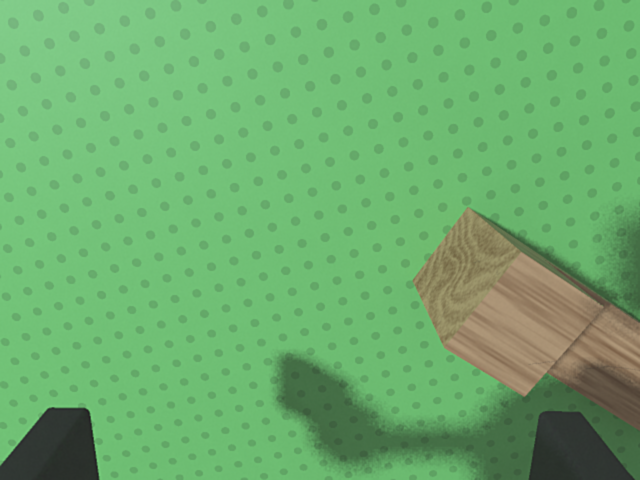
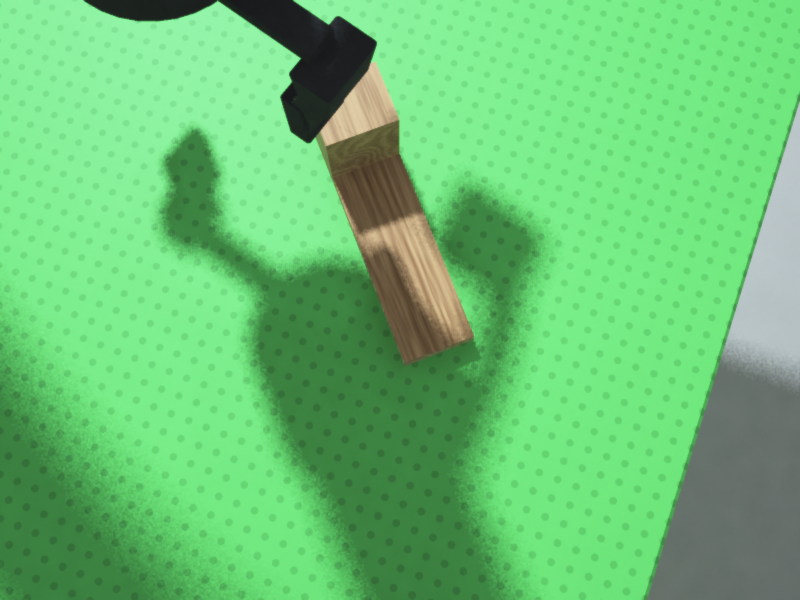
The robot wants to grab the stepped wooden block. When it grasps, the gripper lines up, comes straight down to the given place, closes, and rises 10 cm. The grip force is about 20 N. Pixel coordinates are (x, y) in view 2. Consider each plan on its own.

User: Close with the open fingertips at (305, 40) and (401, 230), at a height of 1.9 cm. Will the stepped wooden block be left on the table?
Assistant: No

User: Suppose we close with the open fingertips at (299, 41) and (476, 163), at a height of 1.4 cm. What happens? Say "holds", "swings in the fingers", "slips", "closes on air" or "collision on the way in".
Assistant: slips

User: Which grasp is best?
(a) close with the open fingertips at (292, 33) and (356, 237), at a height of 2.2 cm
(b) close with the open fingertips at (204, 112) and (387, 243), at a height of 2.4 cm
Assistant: (a)

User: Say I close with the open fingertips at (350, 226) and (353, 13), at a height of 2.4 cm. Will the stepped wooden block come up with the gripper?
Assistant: Yes.

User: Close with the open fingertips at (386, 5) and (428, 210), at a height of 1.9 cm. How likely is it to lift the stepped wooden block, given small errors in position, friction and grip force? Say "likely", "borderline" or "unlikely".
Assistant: unlikely

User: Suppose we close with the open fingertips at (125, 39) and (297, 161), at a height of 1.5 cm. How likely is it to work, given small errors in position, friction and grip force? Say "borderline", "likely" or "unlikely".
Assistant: unlikely

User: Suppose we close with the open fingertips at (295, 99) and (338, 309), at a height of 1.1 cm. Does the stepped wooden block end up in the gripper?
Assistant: No.

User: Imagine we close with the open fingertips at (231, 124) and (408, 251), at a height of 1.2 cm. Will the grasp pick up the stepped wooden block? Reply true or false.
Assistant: false
